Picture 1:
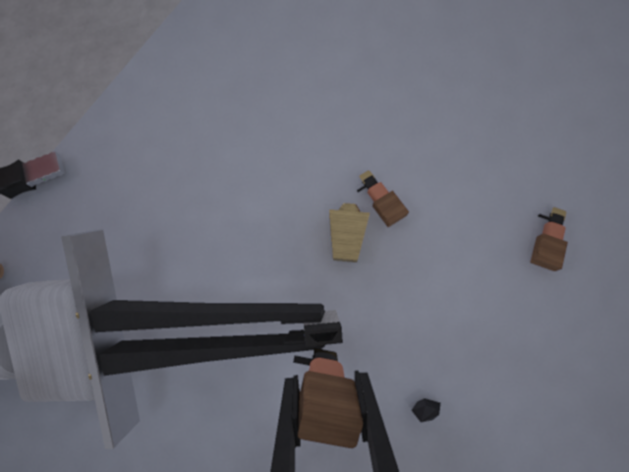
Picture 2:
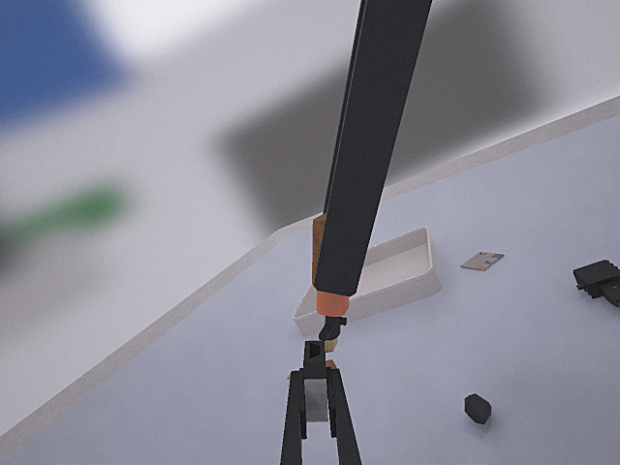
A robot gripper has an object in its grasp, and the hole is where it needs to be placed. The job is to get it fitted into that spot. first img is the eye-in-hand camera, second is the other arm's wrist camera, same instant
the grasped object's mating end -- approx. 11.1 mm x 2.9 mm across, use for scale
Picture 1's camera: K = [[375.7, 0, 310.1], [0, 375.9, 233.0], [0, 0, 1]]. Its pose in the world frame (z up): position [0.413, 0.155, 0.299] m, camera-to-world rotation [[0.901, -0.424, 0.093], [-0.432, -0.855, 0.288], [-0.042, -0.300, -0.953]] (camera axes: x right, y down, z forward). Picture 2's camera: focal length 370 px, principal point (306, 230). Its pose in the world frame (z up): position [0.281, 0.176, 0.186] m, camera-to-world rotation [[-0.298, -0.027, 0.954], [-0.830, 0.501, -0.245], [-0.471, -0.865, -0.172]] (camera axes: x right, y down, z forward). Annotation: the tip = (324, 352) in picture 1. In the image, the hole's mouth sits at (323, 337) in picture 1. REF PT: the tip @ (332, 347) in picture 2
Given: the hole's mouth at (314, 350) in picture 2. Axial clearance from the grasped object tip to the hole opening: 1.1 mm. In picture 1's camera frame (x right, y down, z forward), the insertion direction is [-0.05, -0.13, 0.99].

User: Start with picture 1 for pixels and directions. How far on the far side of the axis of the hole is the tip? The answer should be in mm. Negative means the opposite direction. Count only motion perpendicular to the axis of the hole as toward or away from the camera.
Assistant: 6.6
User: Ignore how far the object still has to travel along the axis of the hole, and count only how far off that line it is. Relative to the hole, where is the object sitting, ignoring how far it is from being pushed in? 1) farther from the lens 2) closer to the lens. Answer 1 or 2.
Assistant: 1
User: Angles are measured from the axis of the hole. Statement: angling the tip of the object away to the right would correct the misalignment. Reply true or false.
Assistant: false
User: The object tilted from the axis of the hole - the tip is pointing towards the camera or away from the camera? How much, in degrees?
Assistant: 3 degrees towards
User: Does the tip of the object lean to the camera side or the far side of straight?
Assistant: It leans to the camera side, by 3°.
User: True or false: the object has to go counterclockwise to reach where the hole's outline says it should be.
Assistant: True.
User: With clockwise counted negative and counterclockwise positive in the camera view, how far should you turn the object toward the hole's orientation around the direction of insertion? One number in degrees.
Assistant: +16°
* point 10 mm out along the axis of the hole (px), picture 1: (325, 346)
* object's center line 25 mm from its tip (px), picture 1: (326, 384)
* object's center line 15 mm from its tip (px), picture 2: (332, 310)
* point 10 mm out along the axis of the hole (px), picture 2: (313, 325)
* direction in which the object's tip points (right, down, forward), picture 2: [-0.01, 0.98, 0.20]
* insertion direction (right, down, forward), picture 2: [0.05, 0.99, 0.15]
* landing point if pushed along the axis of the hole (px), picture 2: (332, 350)
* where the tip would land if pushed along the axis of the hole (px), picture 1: (324, 350)
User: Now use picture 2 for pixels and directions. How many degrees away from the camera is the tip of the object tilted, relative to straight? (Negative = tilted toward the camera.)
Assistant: 3°
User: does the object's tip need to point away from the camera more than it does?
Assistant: no
